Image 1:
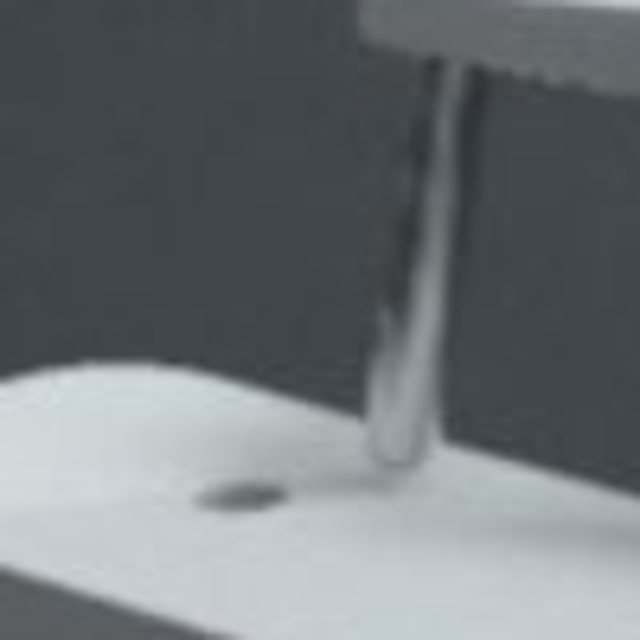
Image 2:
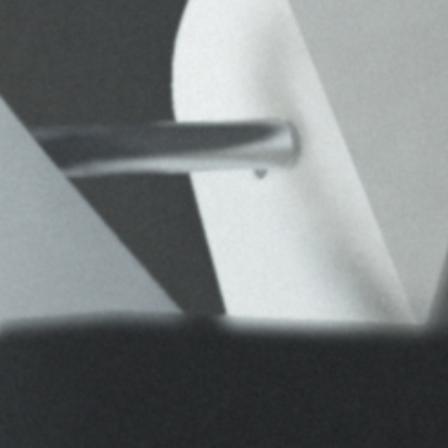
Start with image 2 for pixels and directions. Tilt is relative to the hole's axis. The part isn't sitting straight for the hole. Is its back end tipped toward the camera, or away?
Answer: Toward
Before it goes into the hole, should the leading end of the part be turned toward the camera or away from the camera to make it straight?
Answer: toward
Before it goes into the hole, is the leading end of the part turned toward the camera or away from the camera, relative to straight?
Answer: away
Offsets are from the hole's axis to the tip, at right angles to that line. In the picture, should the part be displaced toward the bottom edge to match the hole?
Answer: Yes
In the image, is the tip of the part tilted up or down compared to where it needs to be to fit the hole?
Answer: up
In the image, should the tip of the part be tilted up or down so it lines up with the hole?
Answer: down
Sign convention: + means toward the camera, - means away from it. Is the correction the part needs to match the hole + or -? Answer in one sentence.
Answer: The correction is -.
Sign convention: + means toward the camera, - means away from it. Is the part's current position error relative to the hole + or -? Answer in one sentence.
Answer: The error is +.
